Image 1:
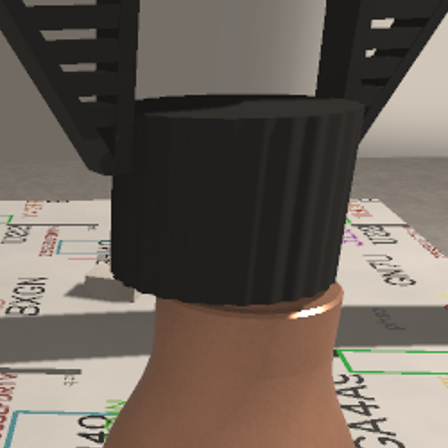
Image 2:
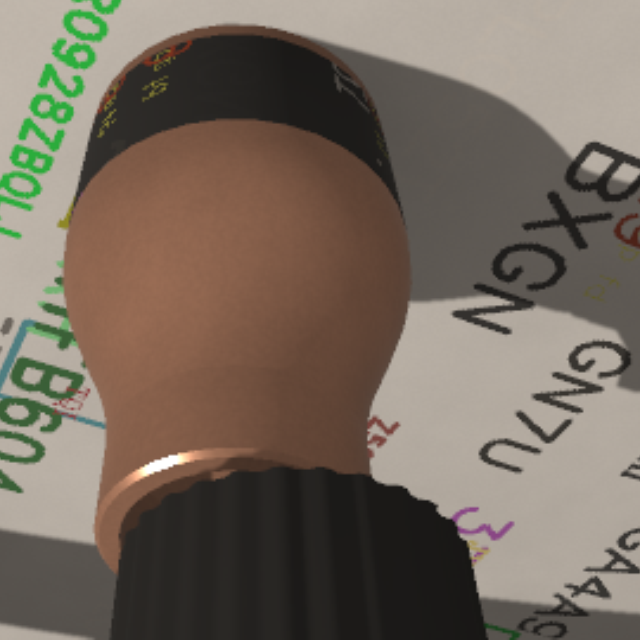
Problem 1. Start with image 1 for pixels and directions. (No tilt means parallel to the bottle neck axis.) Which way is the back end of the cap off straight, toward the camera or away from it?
Away from the camera, by 2°.
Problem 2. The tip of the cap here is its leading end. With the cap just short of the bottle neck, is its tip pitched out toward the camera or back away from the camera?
Out toward the camera
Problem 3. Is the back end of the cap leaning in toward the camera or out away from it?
away
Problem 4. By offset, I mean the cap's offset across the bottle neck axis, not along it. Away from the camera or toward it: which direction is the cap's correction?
Away from the camera.
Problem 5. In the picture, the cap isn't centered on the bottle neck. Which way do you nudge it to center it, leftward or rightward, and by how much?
Rightward, 5.7 mm
